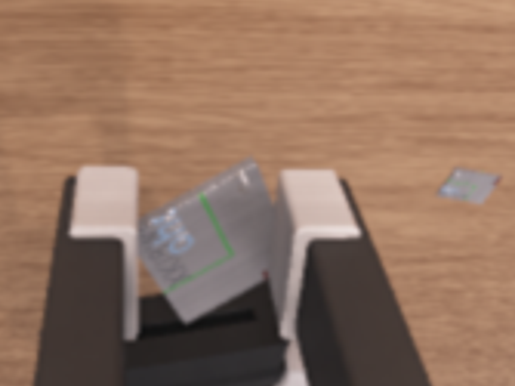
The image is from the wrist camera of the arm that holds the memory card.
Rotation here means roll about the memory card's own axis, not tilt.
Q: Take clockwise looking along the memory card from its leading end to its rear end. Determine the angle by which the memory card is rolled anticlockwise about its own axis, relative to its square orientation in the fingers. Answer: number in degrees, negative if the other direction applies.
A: -22
